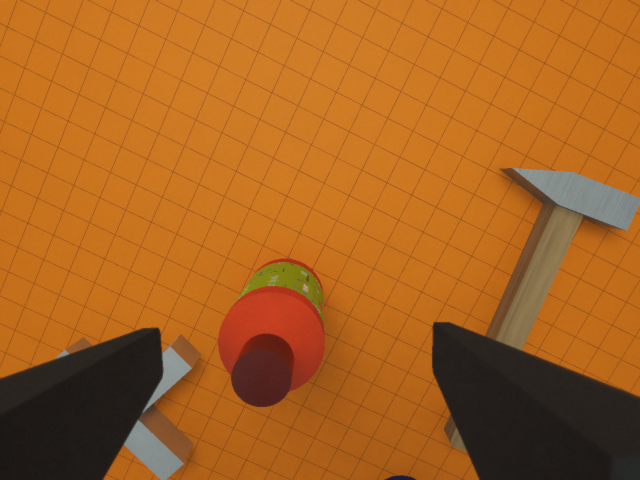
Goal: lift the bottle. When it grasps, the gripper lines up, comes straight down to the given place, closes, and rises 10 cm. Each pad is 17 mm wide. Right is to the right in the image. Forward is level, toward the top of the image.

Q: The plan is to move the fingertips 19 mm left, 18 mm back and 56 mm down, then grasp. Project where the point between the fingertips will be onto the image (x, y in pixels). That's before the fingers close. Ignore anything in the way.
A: (262, 338)

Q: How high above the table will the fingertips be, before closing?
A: 138 mm

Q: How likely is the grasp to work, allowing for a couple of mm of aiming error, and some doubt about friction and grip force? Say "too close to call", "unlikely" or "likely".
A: unlikely

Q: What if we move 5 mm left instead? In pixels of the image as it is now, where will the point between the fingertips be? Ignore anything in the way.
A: (281, 348)

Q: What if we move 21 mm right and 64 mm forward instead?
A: (361, 152)

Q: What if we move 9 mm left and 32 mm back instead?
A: (272, 438)

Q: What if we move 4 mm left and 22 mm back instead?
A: (286, 410)
